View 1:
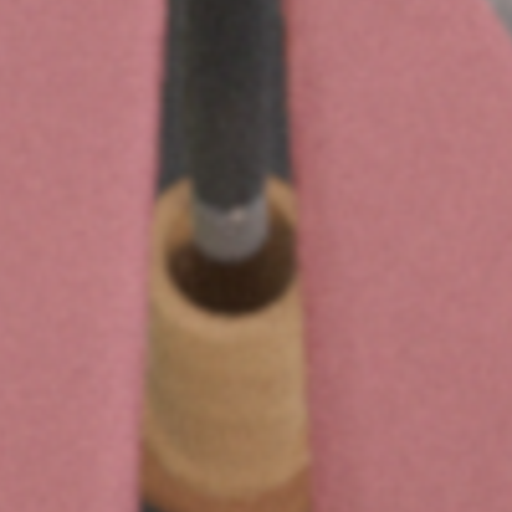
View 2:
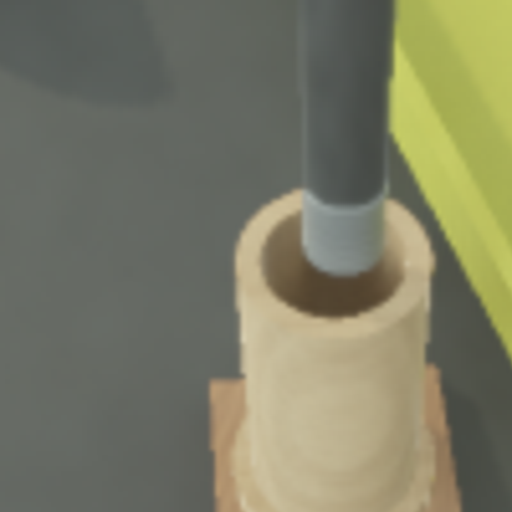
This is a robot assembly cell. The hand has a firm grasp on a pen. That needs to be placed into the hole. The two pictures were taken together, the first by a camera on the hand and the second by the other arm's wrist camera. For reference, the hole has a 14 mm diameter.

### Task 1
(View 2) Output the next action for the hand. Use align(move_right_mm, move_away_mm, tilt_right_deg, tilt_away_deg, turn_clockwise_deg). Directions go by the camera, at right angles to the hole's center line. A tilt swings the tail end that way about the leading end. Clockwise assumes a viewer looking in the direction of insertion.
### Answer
align(-1.0, 0.9, 0, 0, 0)
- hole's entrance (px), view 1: (231, 251)
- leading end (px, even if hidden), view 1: (228, 227)
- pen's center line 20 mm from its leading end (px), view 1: (227, 123)
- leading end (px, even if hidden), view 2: (344, 249)
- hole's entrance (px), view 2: (333, 259)
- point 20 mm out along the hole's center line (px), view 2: (333, 110)
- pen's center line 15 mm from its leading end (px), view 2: (345, 137)
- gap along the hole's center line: 3 mm
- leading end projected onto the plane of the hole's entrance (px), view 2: (344, 266)
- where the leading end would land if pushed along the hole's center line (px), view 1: (228, 239)
